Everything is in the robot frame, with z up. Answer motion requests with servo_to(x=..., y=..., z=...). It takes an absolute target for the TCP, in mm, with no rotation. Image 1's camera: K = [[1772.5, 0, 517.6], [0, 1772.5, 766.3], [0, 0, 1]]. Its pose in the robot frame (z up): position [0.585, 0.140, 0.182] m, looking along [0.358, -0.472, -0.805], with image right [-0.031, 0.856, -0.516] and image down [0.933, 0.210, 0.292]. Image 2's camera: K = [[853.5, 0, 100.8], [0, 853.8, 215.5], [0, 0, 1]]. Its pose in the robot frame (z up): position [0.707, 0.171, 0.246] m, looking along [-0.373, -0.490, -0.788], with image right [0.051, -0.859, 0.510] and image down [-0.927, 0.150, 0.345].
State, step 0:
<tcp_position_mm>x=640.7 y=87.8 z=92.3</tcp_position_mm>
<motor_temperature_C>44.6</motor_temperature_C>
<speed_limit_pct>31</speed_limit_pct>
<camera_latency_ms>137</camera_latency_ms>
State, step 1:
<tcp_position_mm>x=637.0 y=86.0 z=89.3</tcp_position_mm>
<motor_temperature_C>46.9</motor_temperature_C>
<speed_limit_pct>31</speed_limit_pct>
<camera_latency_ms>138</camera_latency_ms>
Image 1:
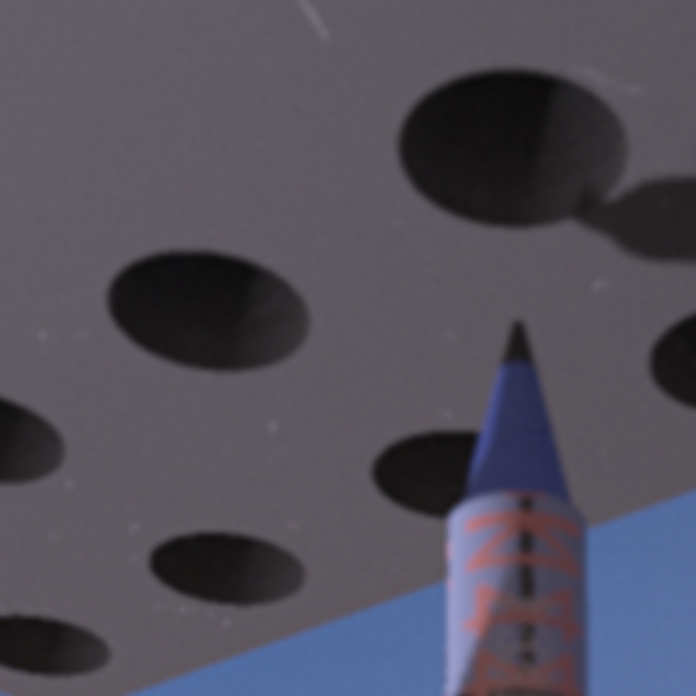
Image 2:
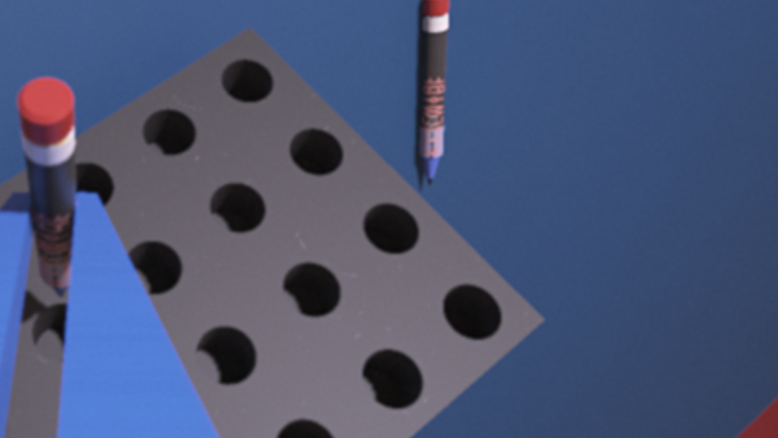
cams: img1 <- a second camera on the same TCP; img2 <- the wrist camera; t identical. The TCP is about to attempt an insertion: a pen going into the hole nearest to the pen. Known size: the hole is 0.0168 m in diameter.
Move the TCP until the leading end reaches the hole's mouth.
servo_to(x=625.1, y=84.6, z=88.4)

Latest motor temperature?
46.9 C

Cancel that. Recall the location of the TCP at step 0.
x=640.7 y=87.8 z=92.3

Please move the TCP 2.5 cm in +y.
servo_to(x=637.0, y=111.0, z=89.3)
